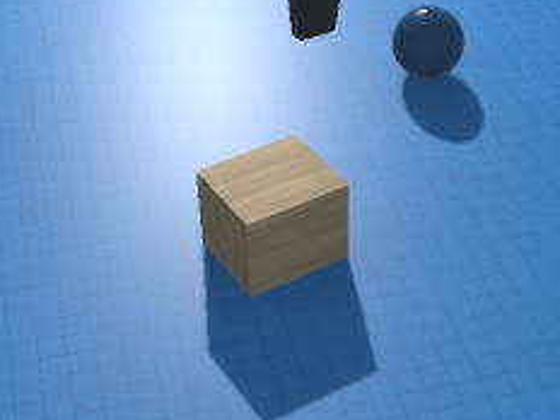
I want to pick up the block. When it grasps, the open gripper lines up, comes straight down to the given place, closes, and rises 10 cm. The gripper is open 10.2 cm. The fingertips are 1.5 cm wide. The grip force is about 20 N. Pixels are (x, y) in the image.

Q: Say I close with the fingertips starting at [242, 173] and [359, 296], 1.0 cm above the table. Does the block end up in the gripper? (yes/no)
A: yes
